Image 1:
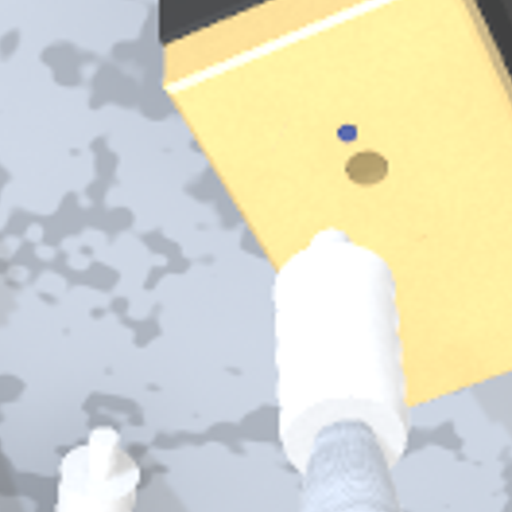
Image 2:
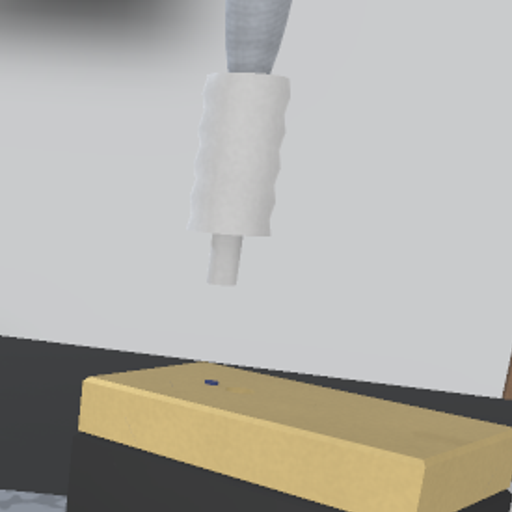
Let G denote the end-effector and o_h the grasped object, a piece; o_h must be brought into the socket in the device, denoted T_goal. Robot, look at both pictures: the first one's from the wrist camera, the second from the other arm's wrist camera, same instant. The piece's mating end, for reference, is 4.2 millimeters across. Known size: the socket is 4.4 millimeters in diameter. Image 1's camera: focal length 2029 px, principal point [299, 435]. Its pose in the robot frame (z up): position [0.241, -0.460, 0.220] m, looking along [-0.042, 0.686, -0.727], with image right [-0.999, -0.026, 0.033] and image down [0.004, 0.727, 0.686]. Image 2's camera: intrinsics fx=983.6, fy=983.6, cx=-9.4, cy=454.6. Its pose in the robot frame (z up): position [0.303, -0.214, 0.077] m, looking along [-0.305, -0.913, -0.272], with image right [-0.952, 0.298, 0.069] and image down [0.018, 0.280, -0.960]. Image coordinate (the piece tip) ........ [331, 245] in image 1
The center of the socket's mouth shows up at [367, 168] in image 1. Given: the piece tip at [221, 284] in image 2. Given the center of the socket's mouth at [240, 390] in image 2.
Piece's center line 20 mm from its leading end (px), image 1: [341, 383]
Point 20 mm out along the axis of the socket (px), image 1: [379, 292]
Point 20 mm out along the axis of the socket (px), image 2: [260, 250]
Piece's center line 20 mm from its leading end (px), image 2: [240, 136]
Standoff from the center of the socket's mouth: 15 mm
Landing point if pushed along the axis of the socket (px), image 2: [207, 387]
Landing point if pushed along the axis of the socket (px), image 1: [324, 154]
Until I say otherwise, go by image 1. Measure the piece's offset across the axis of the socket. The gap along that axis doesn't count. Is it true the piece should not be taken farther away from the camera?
No
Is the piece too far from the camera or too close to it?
Too close to the camera, by 2 mm.
